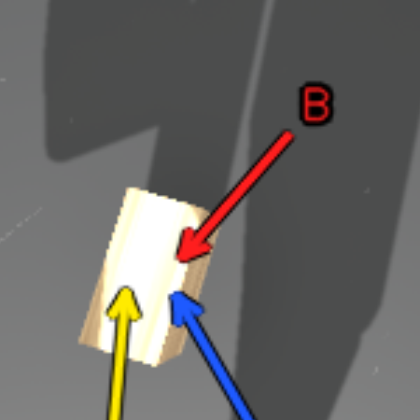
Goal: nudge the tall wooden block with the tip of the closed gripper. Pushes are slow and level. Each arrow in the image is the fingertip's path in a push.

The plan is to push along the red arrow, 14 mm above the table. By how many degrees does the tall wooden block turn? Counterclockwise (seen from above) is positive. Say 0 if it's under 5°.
0
